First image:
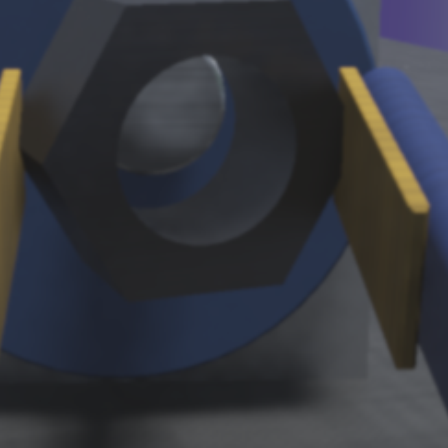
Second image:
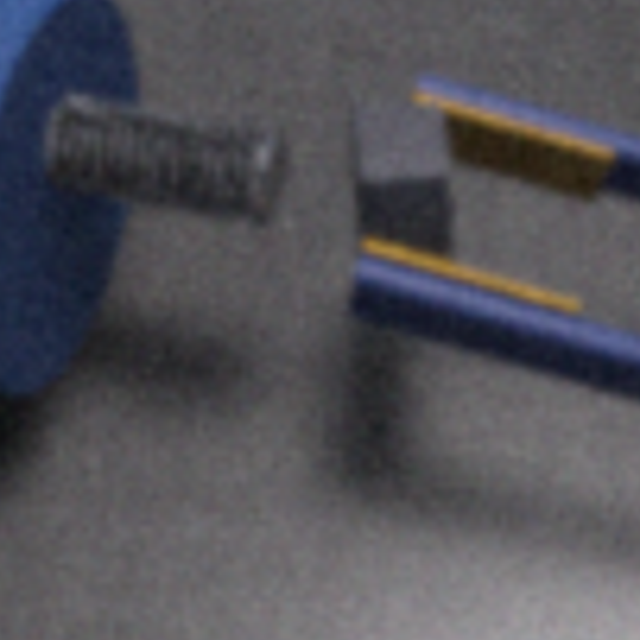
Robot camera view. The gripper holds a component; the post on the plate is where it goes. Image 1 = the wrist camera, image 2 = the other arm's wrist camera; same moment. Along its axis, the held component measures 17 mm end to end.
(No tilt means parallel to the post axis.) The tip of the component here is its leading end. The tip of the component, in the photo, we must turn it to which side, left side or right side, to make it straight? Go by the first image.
right
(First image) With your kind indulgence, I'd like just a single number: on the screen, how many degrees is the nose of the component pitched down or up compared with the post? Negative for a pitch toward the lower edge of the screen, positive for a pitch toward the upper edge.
+2°
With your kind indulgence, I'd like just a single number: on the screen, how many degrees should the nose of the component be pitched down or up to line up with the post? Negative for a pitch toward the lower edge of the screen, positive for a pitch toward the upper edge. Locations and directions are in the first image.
-2°
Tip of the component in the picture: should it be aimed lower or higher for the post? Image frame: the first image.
lower
